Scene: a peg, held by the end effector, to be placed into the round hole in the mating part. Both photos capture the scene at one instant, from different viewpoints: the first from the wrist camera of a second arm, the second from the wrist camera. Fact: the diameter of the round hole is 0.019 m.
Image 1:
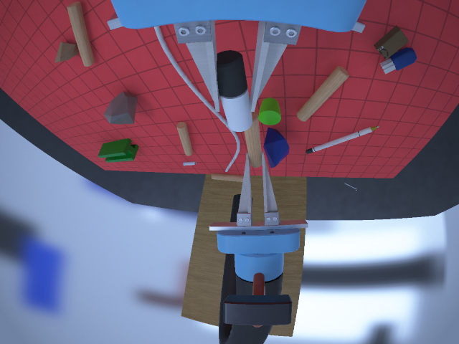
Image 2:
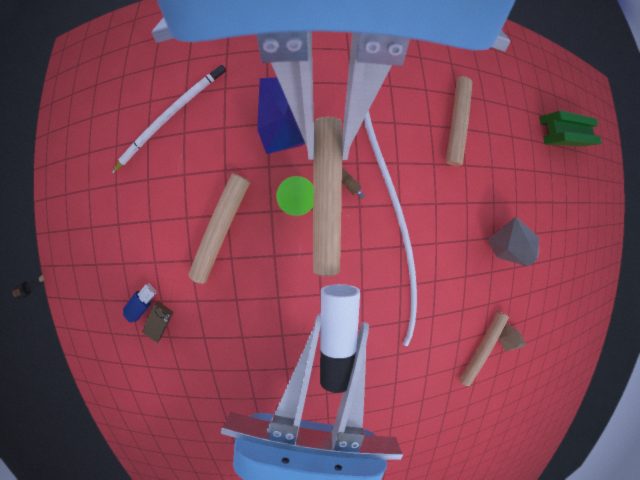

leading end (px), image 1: (249, 115)
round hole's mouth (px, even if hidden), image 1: (240, 122)
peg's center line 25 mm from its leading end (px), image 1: (251, 131)
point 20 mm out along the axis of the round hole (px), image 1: (243, 135)
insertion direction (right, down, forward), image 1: [-0.18, -0.47, -0.86]
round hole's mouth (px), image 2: (340, 290)
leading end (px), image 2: (326, 273)
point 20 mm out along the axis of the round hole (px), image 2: (341, 256)
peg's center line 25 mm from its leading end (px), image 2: (326, 232)
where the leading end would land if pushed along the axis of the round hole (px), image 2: (326, 282)
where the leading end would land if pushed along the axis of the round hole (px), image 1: (248, 111)

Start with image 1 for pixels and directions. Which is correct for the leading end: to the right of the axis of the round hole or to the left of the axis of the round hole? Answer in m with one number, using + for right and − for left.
+0.0096

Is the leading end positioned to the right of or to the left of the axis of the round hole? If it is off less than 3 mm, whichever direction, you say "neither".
right

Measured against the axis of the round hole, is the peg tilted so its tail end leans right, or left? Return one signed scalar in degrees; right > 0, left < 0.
0

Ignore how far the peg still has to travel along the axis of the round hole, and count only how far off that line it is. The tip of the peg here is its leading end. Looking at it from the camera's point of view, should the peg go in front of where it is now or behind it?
front

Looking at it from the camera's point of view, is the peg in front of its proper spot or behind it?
behind

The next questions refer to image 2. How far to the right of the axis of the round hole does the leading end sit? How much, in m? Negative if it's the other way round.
-0.0087
